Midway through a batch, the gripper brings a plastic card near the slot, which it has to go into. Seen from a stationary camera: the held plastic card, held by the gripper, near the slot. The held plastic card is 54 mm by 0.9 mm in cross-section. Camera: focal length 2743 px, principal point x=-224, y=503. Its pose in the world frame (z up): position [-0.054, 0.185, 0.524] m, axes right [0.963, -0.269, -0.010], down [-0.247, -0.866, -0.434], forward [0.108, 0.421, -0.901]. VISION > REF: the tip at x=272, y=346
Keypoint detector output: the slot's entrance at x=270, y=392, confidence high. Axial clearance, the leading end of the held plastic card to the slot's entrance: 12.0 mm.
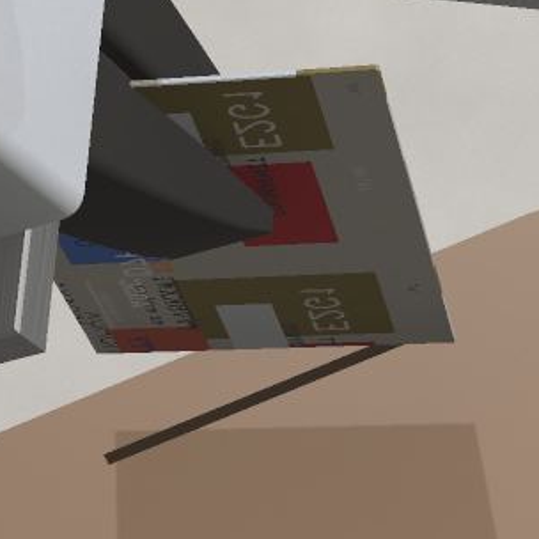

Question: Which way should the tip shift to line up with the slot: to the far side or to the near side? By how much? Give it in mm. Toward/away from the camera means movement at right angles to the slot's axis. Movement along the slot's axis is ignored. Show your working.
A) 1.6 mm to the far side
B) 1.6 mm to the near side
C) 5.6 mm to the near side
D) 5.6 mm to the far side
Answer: Tip at x=272, y=346, slot at x=270, y=392
Gap along the axis ≈ 12.0 mm
Pushed straight in, it lands at x=285, y=375
Its miss has a component of 9.6 px to the far side
Scale that way ≈ 5.9 px/mm
Offset = 9.6 / 5.9 = 1.6 mm
Answer: B
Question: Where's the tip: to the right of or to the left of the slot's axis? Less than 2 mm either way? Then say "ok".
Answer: Right
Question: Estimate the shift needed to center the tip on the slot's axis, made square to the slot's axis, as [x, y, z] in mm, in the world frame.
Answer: [-2.9, -1.7, -1.0]
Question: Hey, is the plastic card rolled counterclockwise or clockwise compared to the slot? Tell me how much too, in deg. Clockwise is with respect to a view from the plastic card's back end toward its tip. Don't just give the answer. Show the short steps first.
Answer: Across its tip, its midline runs from x=106, y=351 to x=445, y=340
Matched to the slot, that would run from x=115, y=411 to x=433, y=279
So it's rolled about 23° clockwise
Answer: 23 deg clockwise
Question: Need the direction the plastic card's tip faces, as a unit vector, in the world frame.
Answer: [0.33, 0.00, -0.94]
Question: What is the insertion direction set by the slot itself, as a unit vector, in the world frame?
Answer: [0.33, 0.00, -0.94]
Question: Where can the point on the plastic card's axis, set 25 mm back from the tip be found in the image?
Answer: x=243, y=279
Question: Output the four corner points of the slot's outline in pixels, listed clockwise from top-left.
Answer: x=105, y=453, x=435, y=318, x=440, y=330, x=109, y=464
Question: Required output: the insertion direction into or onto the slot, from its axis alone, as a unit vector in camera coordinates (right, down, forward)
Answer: [0.33, 0.33, 0.89]
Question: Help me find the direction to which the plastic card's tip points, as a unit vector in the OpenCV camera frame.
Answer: [0.33, 0.33, 0.89]
